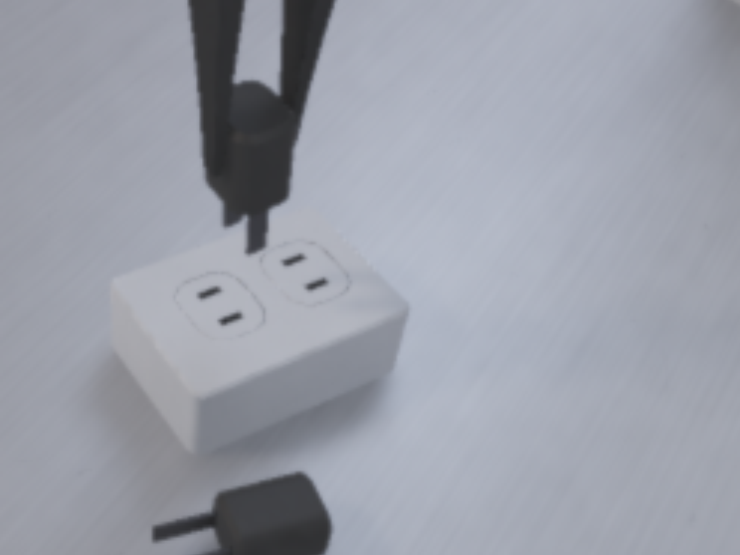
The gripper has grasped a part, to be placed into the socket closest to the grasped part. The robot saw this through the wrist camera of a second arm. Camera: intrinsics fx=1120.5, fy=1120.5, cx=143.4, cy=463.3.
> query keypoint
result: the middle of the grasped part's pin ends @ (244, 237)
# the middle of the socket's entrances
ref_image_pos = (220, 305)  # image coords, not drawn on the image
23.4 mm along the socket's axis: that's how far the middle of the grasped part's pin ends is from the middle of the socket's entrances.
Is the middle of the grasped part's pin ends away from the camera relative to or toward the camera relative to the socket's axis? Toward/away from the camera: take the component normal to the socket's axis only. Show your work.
Tip at (244, 237), socket at (220, 305)
Gap along the axis ≈ 23.4 mm
Pushed straight in, it lands at (238, 296)
Its miss has a component of 10.2 px away from the camera
Scale that way ≈ 2.29 px/mm
Offset = 10.2 / 2.29 = 4.5 mm
Answer: Away
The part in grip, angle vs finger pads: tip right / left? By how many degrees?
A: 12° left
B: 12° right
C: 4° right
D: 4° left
C
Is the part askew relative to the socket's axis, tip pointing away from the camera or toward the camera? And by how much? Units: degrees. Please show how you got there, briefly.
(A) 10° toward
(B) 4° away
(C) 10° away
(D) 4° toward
If it were straight, the part would be seen about 49° from end-on
It's seen about 45° from end-on
Its top leans 49 - 45 = 4° toward the camera, so its tip points away from the camera
Answer: B
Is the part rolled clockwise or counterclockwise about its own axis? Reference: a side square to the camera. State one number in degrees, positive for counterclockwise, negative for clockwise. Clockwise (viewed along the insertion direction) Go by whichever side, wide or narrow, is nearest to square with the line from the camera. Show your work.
Across its tip, its midline runs from (235, 241) to (253, 233)
Square to the camera, that would run from (233, 237) to (255, 238)
So it's rolled about 34° counterclockwise
Answer: 34
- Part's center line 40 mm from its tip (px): (249, 127)
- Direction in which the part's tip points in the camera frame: [0.04, 0.55, 0.84]
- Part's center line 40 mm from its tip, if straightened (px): (255, 120)
